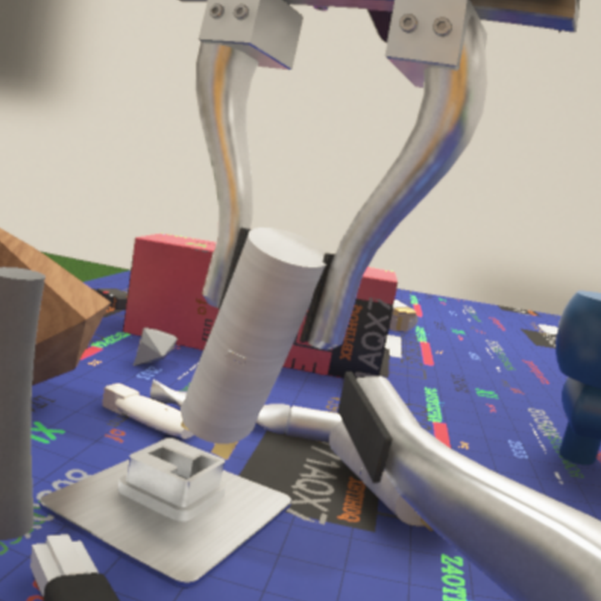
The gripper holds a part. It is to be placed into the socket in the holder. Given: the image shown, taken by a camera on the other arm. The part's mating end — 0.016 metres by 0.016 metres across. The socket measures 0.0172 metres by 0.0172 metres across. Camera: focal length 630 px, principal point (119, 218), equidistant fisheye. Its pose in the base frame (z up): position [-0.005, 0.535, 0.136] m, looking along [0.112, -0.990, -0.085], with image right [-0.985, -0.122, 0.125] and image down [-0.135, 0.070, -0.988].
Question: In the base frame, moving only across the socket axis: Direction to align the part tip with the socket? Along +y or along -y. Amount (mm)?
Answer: 9.0 mm -y
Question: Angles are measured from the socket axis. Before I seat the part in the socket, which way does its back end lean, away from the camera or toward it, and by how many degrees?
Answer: Toward the camera, by 9.8 degrees.
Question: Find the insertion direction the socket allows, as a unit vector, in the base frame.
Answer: [0.00, 0.00, -1.00]
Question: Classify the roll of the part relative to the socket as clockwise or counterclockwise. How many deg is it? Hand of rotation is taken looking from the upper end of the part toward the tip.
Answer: 14.9° counterclockwise
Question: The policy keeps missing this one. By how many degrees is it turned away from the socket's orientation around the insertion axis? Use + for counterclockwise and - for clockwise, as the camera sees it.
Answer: 14.9°
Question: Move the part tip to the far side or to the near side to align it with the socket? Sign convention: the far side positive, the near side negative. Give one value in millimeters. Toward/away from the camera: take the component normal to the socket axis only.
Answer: +8.6
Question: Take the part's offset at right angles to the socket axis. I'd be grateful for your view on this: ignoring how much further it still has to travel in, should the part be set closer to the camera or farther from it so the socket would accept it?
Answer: farther
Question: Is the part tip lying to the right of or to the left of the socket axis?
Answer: Right
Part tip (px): (209, 434)
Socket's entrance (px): (178, 458)
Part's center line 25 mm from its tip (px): (243, 358)
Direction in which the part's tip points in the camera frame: [-0.29, 0.92, 0.28]
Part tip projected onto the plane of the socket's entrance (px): (201, 475)
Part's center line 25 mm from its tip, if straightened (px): (224, 347)
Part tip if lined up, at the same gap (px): (185, 418)
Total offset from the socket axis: 11.3 mm
